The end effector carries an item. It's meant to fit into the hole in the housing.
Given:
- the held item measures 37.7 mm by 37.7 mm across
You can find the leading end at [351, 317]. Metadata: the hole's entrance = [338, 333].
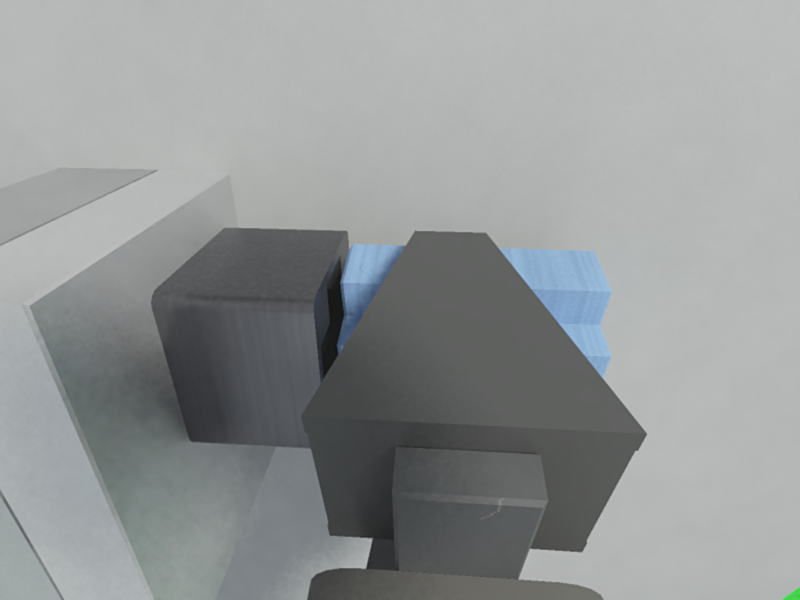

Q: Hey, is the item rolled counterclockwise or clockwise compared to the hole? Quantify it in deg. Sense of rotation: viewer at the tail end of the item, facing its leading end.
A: counterclockwise, 11°
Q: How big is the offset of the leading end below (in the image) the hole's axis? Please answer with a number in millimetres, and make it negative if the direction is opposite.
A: -4.6
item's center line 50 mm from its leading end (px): [533, 324]
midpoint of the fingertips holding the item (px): [445, 306]
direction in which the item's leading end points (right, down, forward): [-1.00, -0.04, 0.06]
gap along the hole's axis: 3.2 mm
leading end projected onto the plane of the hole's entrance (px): [339, 317]
